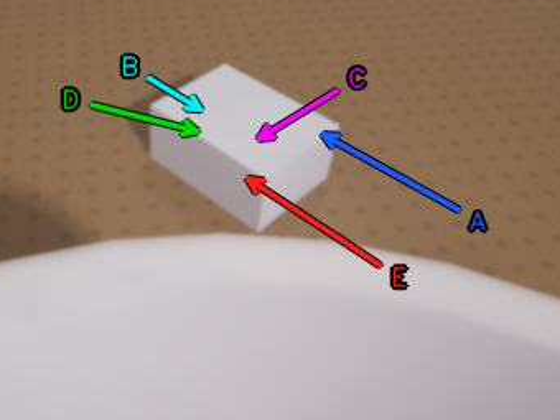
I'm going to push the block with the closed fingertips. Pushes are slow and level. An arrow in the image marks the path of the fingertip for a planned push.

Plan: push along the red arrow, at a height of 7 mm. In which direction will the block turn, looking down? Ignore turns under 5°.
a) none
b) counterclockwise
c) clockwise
c
